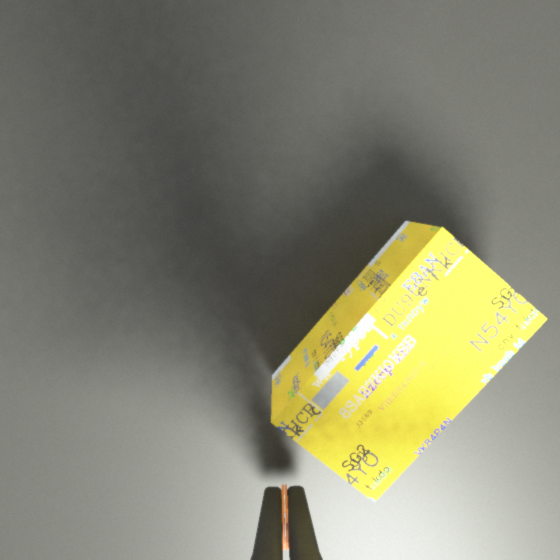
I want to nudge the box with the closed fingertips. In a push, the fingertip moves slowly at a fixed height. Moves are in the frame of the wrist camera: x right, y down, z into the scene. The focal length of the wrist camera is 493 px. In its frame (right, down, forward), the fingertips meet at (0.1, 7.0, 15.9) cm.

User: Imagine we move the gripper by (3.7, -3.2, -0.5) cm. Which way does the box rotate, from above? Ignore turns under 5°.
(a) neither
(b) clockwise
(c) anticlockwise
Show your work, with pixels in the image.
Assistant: The push goes from (284, 496) to (404, 402).
In the image, it goes mostly right.
The center of mass is at (391, 350). Projected to the push's height, it's at (383, 340).
The push's line passes below the center of mass.
Pushing right, below the center of mass, turns it counterclockwise.
Answer: c
